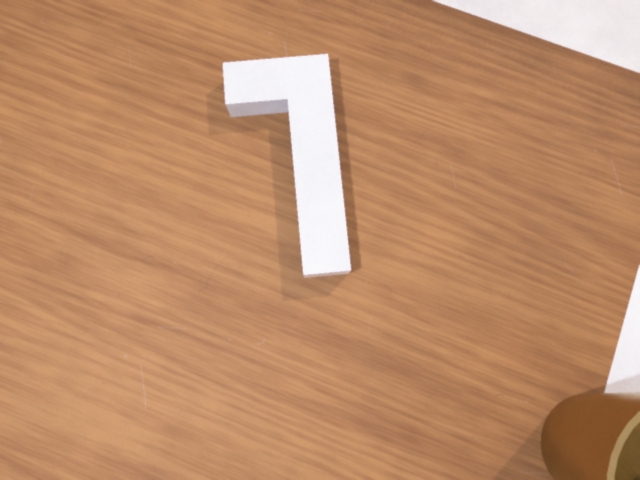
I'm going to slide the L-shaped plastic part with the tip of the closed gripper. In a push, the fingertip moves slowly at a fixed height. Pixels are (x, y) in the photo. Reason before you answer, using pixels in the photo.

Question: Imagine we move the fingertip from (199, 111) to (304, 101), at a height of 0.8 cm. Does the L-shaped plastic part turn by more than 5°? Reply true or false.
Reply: Center of mass: (302, 147)
Looking along the push, its line passes 3.1 cm left of the center of mass.
Pushing on the left turns it clockwise.
Answer: true
